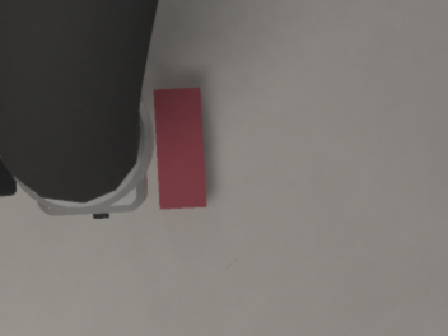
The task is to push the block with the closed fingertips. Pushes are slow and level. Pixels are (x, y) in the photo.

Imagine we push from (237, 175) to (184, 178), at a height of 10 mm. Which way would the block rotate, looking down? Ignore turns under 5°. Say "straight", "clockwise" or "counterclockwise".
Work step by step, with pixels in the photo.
In the photo, it goes mostly left.
The center of mass is at (180, 148).
The push's line passes below the center of mass.
Pushing left, below the center of mass, turns it clockwise.
Answer: clockwise
